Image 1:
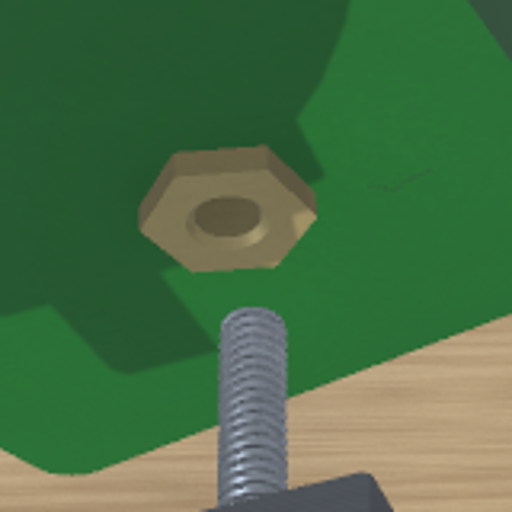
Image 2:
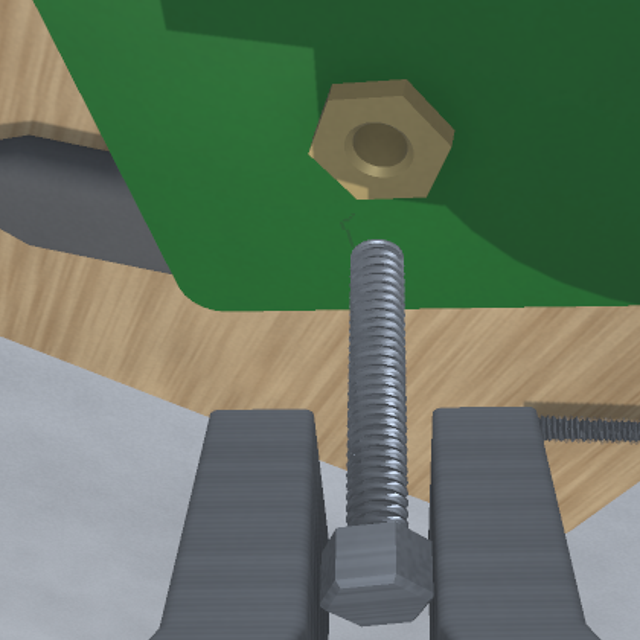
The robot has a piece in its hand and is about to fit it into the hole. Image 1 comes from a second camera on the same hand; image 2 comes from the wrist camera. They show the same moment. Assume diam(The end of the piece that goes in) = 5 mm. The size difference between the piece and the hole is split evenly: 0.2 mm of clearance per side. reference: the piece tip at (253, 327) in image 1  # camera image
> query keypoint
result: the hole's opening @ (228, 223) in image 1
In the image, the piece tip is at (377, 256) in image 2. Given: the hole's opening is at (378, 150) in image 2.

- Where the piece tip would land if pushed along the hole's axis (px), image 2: (396, 170)
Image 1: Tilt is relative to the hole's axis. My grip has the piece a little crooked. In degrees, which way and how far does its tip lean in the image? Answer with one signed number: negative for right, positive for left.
-3°
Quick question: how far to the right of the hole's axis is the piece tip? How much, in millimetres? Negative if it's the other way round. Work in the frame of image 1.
1.5
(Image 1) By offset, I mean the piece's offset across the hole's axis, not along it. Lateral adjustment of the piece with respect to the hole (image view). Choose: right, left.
Left
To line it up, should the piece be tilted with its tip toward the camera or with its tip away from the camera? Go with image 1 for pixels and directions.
Tilt it 9° with its tip toward the camera.
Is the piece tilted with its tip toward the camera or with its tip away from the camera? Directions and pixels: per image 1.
It's tilted 9° with its tip away from the camera.
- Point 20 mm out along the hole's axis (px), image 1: (239, 447)
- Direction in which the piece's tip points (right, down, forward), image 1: [-0.01, -0.84, 0.54]
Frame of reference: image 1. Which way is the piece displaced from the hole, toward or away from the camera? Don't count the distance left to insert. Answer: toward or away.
toward
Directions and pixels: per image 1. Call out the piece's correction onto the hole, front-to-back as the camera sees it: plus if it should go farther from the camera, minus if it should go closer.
+2.4 mm
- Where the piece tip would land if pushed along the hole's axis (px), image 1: (246, 203)
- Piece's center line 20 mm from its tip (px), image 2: (377, 439)
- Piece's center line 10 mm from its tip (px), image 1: (252, 434)
